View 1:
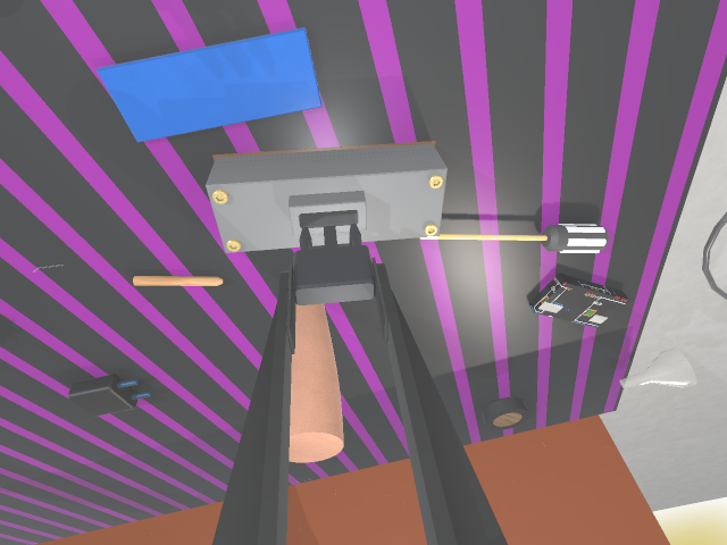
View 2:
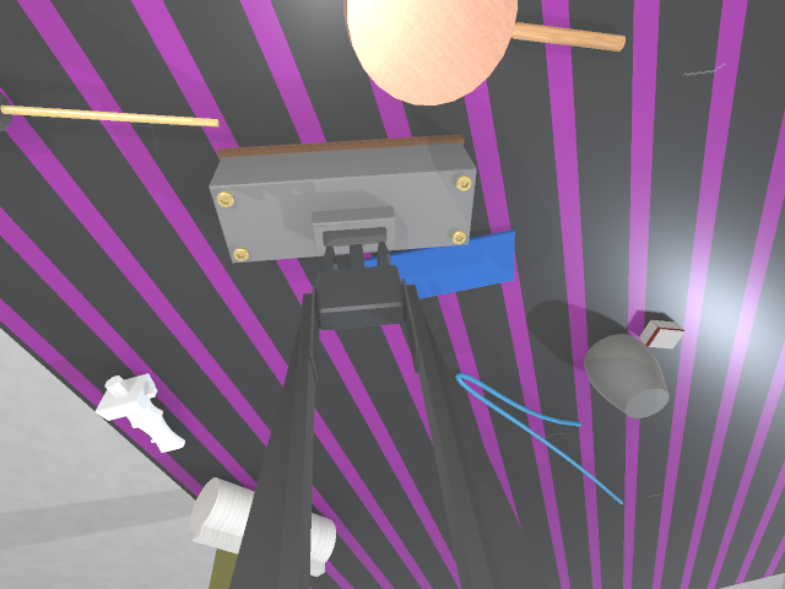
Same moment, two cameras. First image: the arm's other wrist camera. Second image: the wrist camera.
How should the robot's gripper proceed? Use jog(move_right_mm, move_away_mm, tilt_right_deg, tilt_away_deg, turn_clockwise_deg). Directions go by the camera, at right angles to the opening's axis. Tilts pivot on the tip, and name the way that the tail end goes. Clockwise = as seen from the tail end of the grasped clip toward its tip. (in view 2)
jog(0.0, 0.0, 0, 0, 0)
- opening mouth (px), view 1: (328, 219)
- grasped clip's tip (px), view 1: (329, 232)
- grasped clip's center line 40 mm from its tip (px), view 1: (335, 292)
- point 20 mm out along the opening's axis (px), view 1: (331, 244)
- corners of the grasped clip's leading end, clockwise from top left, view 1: (302, 227), (356, 223), (356, 236), (303, 240)
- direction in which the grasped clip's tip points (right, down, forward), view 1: [-0.11, -0.64, 0.76]
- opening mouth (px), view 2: (355, 237)
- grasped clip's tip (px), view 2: (356, 251)
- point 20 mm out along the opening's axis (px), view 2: (357, 264)
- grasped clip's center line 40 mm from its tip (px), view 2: (361, 316)
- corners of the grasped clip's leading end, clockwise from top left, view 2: (326, 246), (384, 241), (385, 255), (328, 260)
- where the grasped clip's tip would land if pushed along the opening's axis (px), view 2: (355, 237)
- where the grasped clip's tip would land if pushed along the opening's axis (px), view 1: (328, 219)

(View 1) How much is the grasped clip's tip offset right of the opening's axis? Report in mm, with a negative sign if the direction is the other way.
0.0
